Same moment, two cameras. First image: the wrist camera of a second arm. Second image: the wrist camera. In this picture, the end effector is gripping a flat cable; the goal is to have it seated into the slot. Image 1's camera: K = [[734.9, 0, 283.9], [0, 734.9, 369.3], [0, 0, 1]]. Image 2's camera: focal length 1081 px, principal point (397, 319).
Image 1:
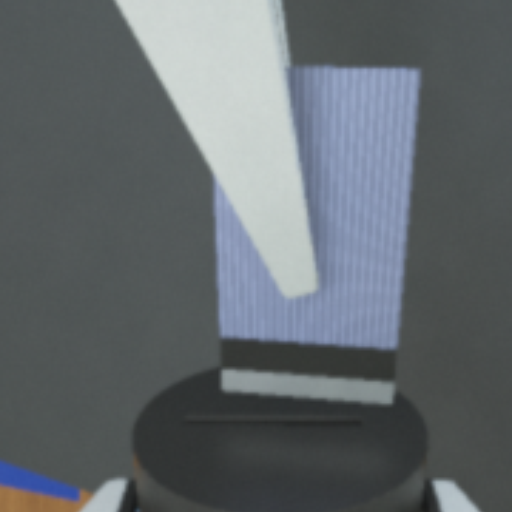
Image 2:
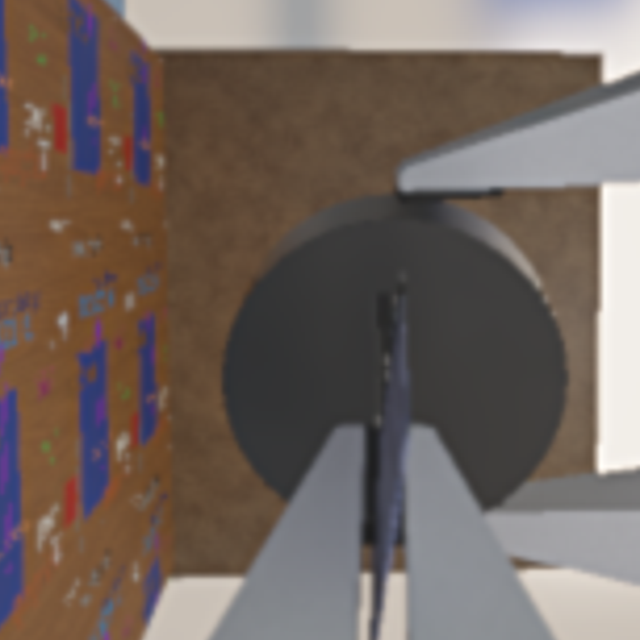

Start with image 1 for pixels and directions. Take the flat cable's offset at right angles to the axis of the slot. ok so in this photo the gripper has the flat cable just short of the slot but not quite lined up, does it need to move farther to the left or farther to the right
farther to the left

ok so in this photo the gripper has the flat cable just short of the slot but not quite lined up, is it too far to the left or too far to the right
too far to the right

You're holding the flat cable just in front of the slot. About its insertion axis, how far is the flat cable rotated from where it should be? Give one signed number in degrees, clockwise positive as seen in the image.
+9°

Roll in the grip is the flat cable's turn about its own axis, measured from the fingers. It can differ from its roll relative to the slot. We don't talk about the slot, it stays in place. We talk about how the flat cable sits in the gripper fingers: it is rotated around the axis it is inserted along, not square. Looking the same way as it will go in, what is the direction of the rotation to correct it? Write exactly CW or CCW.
CCW
